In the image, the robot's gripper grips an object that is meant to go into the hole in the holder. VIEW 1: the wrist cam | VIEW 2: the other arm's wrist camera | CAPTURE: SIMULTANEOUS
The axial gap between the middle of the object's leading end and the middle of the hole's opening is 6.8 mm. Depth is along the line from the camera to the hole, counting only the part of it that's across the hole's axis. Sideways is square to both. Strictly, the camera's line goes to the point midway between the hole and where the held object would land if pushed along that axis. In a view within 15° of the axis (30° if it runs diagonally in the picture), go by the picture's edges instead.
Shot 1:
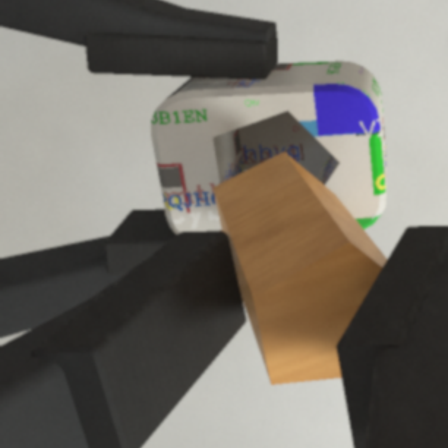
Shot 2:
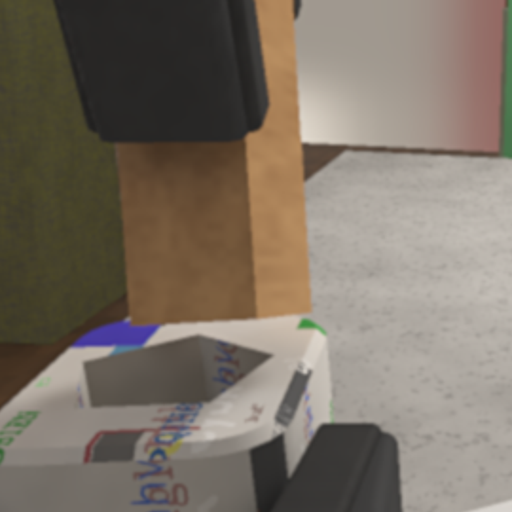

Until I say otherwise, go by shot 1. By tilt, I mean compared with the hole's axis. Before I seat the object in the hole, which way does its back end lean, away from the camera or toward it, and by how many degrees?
Toward the camera, by 9.0 degrees.

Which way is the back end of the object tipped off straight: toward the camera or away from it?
The back end is tipped toward the camera.

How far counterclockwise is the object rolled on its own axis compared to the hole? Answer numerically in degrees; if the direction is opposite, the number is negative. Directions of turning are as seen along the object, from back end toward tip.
2.4

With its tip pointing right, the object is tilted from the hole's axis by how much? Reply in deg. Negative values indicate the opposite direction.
-14.9

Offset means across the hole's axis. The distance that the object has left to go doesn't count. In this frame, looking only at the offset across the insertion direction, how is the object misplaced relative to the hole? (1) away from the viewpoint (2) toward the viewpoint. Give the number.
1
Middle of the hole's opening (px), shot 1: (274, 168)
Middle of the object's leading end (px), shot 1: (273, 208)
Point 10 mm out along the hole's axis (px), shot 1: (266, 185)
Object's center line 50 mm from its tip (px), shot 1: (333, 315)
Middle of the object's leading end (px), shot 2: (215, 319)
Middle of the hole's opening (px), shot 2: (170, 370)
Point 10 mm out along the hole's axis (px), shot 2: (159, 297)
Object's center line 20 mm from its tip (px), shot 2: (204, 163)
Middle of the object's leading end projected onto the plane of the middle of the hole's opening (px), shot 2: (221, 368)
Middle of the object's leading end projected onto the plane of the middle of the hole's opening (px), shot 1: (278, 195)
